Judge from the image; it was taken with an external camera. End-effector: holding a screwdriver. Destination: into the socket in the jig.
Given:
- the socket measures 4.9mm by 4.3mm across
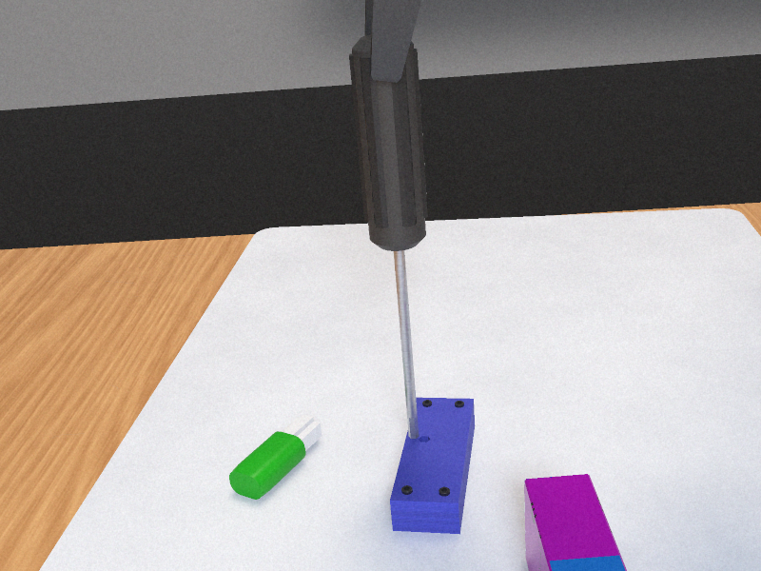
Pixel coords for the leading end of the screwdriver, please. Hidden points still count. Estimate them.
(413, 436)
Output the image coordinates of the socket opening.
(424, 439)
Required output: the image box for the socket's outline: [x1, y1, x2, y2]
[418, 436, 430, 442]
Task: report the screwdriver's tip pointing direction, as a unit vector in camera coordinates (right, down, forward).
[0.08, 0.91, 0.40]
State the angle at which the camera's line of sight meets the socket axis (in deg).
56 degrees
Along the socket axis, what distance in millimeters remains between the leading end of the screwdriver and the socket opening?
1.0 mm
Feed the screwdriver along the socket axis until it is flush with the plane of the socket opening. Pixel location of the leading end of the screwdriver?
(414, 438)
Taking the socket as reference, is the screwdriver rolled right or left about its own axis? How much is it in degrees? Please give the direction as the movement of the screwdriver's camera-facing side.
Hard to tell from this view: somewhere between 30 degrees left and 11 degrees right. A closer look or another angle would help.
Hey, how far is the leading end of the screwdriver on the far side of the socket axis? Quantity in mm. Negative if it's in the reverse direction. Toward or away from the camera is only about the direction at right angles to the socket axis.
0.6
